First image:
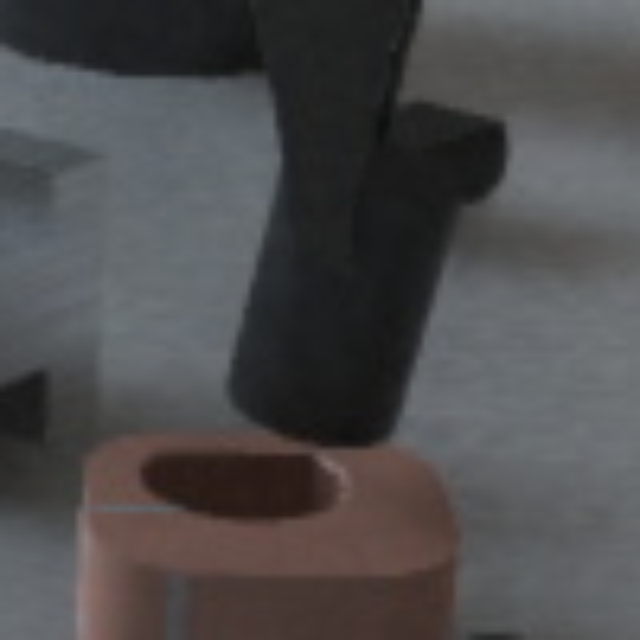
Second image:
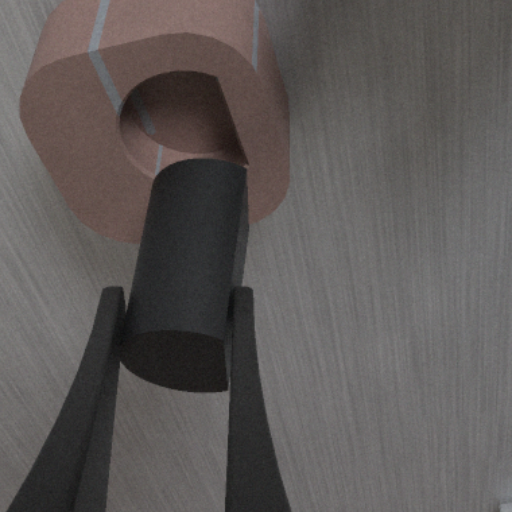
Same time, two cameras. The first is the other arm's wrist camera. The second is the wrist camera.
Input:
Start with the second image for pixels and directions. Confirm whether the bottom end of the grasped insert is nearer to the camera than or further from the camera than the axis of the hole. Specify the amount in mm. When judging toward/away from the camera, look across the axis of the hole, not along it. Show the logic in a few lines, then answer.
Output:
The second image: leading end at [213, 198], hole at [189, 133]
The first image: leading end at [311, 402], hole at [244, 478]
Let g be the gap along the axis, d the offset away from the second image's camera, and s the offset to the right in the second image
s ≈ 4.9 mm
In the second image it looks 9.8 mm out along the axis: 0.62 g + 0.78 d - 0.02 s = 9.8
In the first image it looks 9.0 mm out along the axis: 0.92 g - 0.11 d + 0.37 s = 9.0
Solving: g = 8.5 mm, d = 5.9 mm
Answer: Further, 5.9 mm

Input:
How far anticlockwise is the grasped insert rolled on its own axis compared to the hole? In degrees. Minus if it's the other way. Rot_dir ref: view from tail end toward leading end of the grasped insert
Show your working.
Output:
Across its leading end, its midline runs from [165, 194] to [261, 201]
Matched to the hole, that would run from [168, 202] to [259, 193]
So it's rolled about 15° clockwise
Answer: -15

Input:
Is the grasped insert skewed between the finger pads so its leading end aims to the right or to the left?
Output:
Right

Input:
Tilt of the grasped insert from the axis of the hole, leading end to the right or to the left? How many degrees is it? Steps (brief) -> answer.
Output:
Leading end at [213, 198]
30 mm back along its center line: [187, 362]
If it were straight, that would be at [201, 342]
The difference has a component of 12.2 px to the left
At about 6.98 px/mm, that's 12.2 / 6.98 = 1.7 mm
Its tail end leans asin(1.7 / 30) = 3° that way, so its leading end points to the right
Answer: Right, 3 deg

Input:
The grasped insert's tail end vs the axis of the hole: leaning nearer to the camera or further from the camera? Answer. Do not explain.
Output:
Further
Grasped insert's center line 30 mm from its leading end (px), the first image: [377, 162]
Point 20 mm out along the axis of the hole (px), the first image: [255, 312]
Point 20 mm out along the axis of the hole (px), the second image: [179, 217]
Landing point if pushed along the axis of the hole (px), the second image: [215, 164]
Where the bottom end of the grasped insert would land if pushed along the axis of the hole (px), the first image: [306, 472]
